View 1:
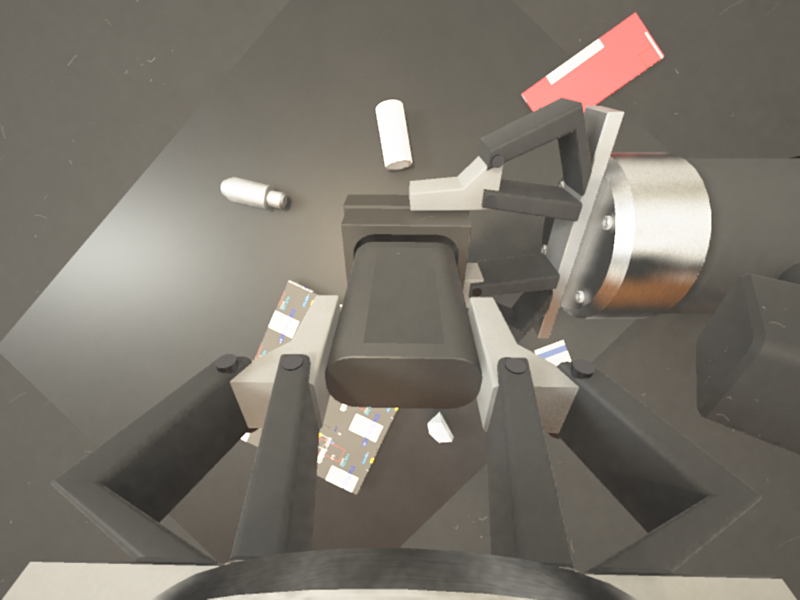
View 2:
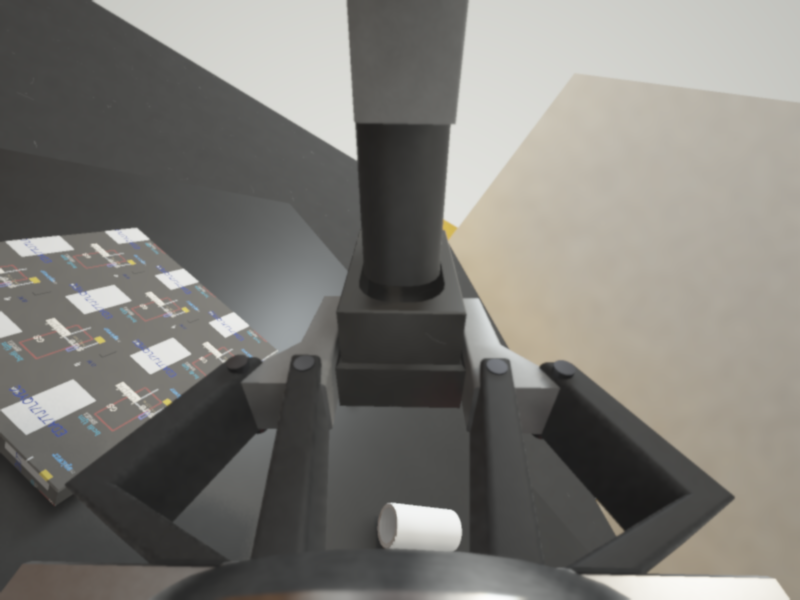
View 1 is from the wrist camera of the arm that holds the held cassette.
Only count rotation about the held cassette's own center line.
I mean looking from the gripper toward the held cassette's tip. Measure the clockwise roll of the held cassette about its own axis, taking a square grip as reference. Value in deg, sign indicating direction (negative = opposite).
0
